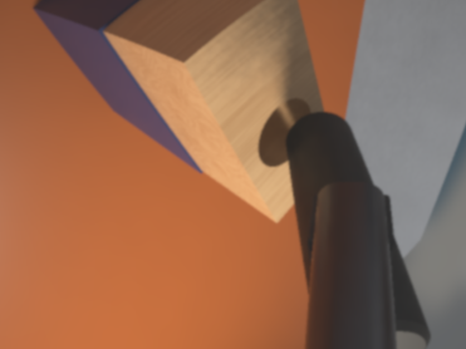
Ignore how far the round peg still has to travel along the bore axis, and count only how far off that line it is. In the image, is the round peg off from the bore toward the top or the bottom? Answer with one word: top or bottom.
top
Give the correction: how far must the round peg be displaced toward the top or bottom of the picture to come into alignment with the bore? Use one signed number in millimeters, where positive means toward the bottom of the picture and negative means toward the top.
+4.7 mm
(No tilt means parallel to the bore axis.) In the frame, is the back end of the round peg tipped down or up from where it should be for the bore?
down
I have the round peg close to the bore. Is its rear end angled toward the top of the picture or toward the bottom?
Bottom
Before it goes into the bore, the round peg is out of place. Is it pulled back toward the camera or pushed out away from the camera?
Pushed out
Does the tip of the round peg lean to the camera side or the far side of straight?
It leans to the far side, by 36°.
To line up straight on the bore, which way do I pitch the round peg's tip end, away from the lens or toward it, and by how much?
Toward the lens, 36°
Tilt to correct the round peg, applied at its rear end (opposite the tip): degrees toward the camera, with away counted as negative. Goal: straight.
-36°
